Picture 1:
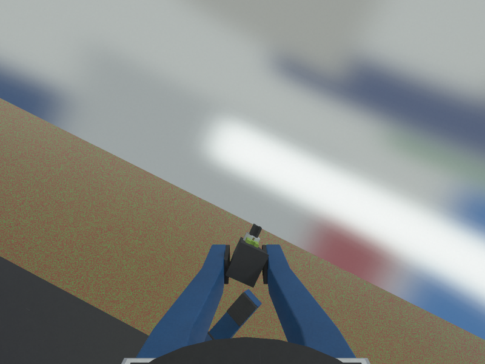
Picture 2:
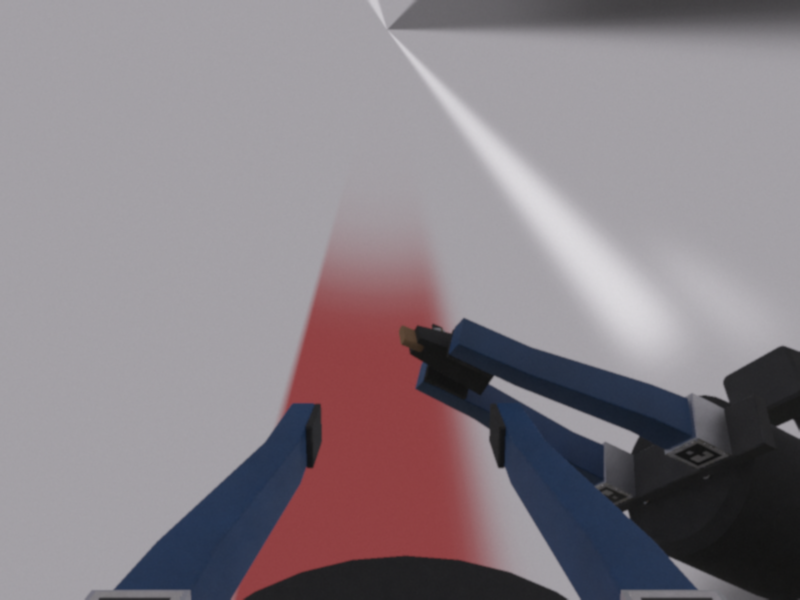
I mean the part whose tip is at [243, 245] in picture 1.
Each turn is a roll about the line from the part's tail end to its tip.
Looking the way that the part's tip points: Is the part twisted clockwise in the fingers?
Yes
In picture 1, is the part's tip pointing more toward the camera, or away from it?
Away
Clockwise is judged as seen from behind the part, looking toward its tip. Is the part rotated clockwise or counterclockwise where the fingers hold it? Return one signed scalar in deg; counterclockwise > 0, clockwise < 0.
-25
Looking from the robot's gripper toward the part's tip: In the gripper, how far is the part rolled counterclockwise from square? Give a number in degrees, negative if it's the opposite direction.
-25
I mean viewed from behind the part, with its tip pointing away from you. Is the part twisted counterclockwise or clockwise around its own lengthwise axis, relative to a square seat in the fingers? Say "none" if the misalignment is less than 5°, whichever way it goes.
Clockwise
